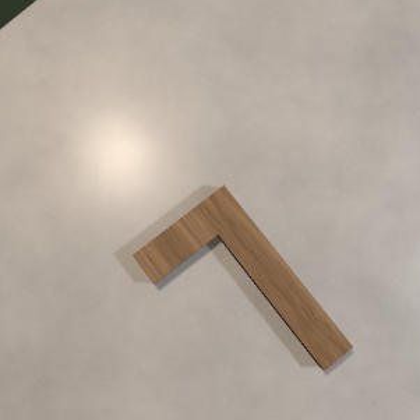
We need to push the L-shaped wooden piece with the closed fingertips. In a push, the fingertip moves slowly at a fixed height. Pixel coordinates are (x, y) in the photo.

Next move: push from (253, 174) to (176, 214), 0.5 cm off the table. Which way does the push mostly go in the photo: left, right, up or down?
left

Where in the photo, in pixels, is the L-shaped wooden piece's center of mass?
(243, 266)

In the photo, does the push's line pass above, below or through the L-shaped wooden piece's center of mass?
Above it

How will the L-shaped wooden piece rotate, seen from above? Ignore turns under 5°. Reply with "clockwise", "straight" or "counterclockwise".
counterclockwise
